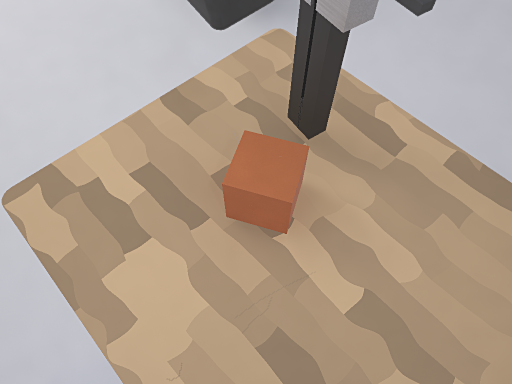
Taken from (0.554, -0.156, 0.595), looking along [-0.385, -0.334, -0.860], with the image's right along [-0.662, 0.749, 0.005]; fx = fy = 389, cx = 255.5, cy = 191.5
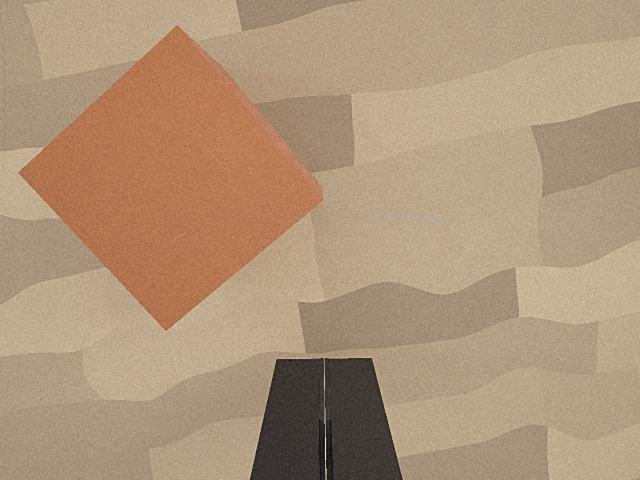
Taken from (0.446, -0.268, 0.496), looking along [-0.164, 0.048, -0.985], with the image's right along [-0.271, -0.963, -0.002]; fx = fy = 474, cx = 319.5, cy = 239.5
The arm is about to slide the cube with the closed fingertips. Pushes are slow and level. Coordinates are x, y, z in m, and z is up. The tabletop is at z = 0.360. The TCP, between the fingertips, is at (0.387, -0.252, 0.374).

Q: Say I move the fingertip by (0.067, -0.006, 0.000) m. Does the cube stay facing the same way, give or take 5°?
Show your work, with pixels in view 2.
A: The push goes from (324, 384) to (276, 139).
In view 2, it goes mostly up.
The center of mass is at (198, 181). Projected to the push's height, it's at (205, 179).
The push's line passes right of the center of mass.
Pushing up, right of the center of mass, turns it counterclockwise.
Answer: No.

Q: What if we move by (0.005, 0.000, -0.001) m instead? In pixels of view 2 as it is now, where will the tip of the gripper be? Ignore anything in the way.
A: (319, 368)
